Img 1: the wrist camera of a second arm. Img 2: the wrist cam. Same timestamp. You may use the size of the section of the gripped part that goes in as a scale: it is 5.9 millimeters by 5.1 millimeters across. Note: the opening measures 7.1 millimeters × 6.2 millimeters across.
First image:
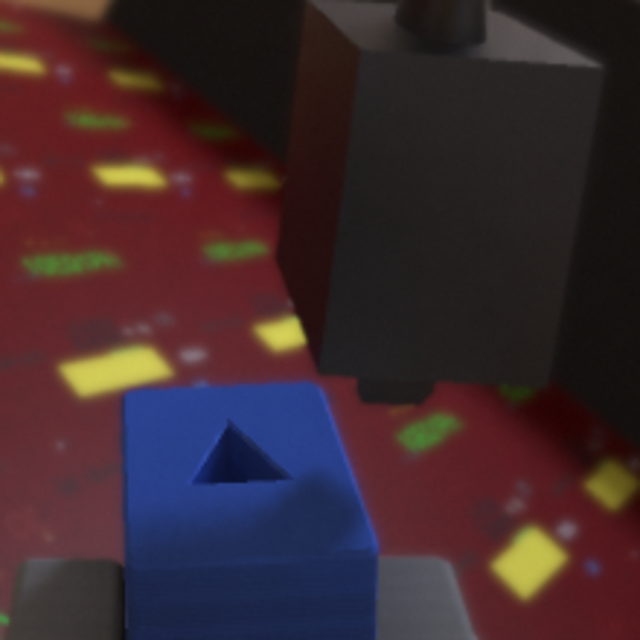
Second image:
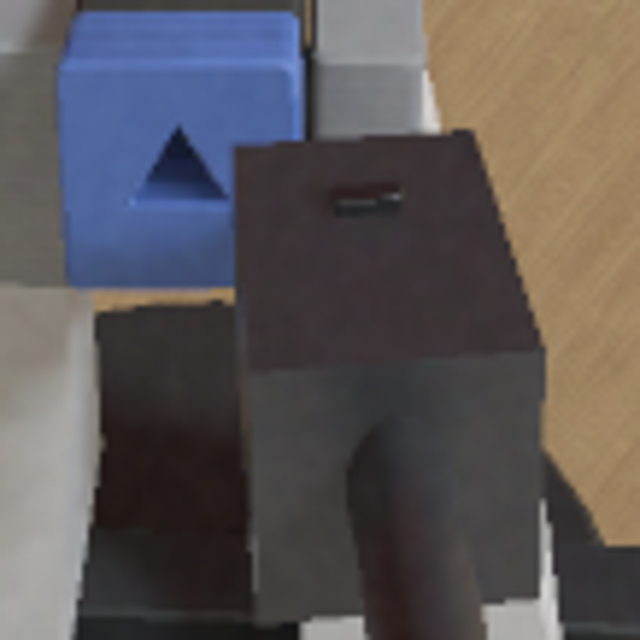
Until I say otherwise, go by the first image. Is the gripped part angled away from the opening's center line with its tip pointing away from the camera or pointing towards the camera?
towards
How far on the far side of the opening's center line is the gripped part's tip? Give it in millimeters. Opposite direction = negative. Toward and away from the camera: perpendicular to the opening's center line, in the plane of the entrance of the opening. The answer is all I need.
4.1
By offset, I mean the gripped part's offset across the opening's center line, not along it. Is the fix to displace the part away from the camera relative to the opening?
No
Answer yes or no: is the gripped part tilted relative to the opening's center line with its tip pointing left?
yes
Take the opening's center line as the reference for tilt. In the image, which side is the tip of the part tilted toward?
Left
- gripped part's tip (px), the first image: [385, 394]
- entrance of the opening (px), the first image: [235, 459]
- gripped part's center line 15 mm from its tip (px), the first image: [412, 209]
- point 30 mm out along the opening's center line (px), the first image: [234, 73]
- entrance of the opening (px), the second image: [179, 179]
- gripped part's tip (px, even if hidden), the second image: [343, 190]
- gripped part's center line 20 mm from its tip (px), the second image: [379, 382]
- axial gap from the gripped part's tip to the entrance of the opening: 3.8 mm
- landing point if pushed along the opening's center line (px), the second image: [344, 160]
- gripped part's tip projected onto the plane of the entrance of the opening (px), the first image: [383, 438]
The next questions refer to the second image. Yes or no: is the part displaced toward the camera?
Yes
